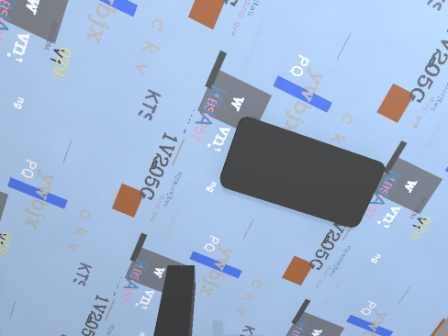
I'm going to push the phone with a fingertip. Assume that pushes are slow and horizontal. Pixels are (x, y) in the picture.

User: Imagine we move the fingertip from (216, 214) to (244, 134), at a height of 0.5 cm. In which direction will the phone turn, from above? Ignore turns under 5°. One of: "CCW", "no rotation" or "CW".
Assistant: CW
